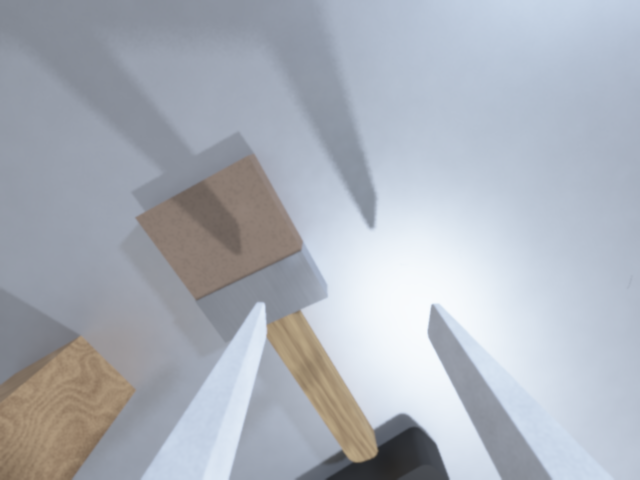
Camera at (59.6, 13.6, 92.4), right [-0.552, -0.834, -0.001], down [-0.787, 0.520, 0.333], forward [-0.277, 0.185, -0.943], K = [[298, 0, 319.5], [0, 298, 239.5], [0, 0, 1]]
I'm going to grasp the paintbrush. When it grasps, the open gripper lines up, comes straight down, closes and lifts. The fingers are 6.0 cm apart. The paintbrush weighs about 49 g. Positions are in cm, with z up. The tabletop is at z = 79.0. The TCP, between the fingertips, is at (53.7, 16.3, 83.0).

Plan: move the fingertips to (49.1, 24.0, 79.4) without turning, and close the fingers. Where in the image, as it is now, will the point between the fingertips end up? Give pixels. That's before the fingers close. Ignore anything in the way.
(270, 402)

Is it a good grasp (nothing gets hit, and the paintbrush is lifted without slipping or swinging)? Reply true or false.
false

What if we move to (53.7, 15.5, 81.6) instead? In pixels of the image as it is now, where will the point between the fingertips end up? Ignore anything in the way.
(359, 289)

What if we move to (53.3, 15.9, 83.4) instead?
(362, 328)
